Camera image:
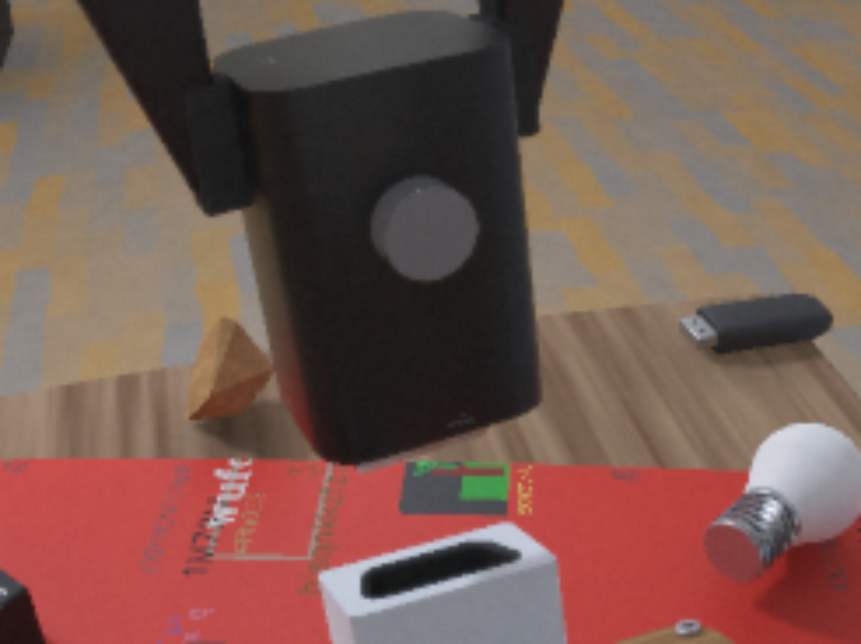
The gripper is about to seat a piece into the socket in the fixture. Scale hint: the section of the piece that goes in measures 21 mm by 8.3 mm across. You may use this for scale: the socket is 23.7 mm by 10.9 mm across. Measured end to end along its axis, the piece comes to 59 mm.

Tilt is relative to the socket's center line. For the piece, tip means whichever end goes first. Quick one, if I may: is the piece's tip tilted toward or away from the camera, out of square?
Away
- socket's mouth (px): [434, 566]
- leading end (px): [415, 442]
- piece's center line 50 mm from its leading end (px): [364, 112]
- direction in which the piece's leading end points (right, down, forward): [0.09, 0.77, 0.63]
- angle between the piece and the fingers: 0.2°
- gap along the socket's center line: 20.0 mm
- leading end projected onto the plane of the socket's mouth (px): [435, 567]
